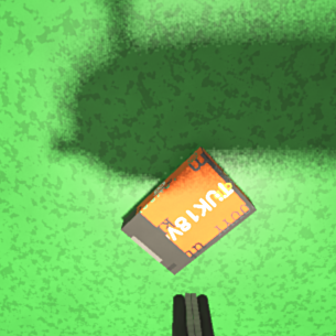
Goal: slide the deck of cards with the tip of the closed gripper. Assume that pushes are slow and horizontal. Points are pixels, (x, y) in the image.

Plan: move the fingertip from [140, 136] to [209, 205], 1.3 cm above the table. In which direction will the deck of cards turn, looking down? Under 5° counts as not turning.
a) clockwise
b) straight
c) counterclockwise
a
